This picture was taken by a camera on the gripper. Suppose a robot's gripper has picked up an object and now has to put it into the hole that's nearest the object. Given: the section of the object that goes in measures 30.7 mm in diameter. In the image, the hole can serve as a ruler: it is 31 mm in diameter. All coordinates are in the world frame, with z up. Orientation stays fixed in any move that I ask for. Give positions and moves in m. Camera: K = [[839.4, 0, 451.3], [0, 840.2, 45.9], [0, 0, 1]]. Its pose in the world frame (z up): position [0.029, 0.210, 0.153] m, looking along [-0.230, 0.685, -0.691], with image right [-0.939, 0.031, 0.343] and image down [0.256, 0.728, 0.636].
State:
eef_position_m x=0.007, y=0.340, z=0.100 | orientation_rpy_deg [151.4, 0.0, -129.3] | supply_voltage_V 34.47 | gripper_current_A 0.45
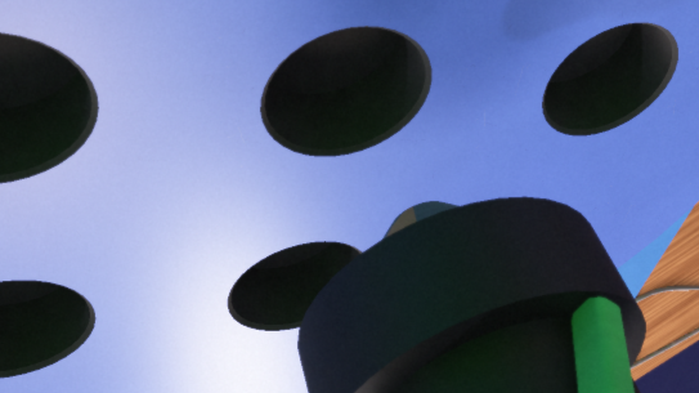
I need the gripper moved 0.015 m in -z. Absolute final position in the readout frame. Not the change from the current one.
x=0.007, y=0.340, z=0.085
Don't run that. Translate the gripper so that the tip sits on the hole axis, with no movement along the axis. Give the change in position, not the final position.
x=0.006, y=-0.016, z=0.000
